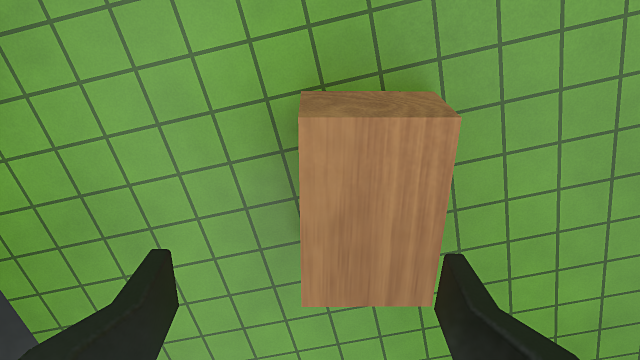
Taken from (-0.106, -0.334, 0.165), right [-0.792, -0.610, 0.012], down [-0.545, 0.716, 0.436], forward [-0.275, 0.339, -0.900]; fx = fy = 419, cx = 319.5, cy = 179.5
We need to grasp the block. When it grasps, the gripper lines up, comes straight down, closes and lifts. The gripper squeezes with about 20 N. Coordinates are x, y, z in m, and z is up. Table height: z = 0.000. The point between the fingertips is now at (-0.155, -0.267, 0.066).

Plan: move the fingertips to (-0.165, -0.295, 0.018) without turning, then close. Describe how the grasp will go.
It's held firmly, and lifts cleanly.
